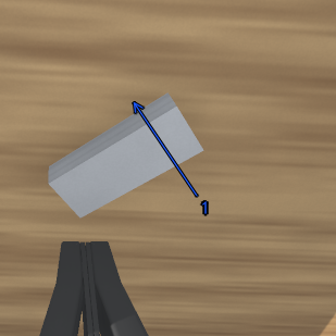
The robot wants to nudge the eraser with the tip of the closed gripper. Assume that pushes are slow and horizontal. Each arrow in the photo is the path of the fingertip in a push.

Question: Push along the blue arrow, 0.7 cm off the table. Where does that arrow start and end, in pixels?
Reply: From (196, 195) to (134, 103)

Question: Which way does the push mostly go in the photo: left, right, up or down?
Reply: up

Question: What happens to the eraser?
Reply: It slides, and turns counterclockwise by about 60° (seen from above).
